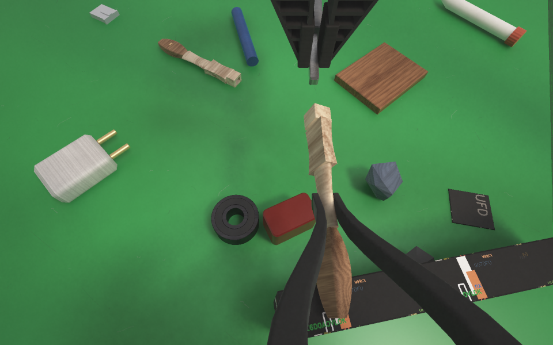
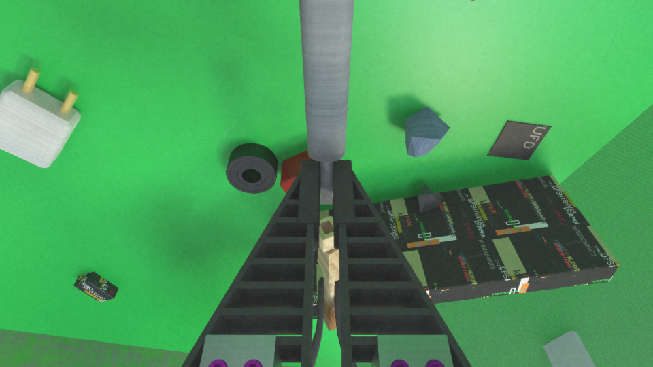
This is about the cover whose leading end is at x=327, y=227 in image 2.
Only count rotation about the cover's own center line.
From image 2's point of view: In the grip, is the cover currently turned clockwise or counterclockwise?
counterclockwise
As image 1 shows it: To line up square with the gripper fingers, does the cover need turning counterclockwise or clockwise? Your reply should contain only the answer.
counterclockwise
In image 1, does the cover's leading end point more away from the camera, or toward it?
away
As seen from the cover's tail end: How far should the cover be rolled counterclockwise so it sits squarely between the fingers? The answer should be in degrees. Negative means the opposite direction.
25
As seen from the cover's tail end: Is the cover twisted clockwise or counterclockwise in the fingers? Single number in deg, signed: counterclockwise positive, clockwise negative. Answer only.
-25
